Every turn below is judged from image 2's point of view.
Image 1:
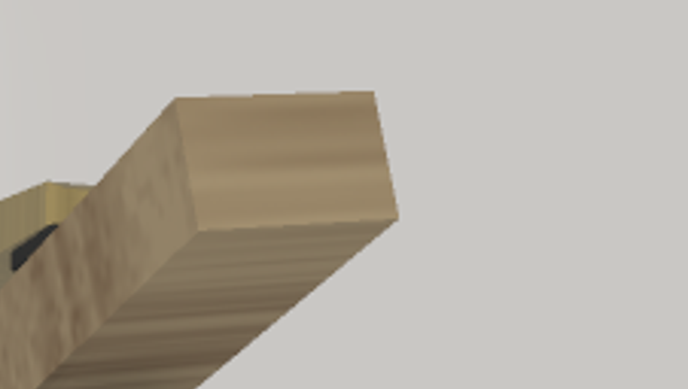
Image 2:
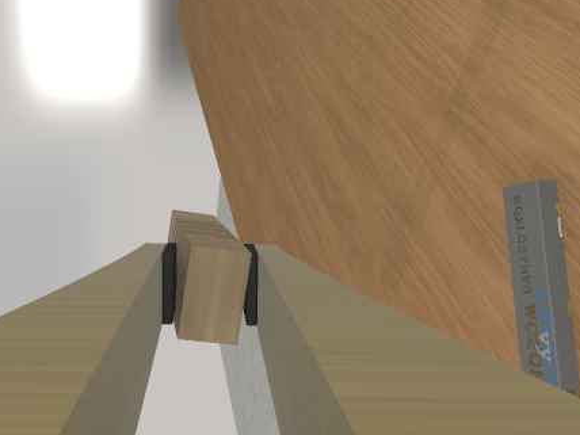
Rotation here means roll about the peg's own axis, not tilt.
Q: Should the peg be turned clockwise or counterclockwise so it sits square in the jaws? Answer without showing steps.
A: counterclockwise
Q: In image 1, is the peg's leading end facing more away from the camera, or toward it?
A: toward
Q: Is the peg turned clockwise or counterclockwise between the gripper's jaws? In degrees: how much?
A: clockwise, 8 deg
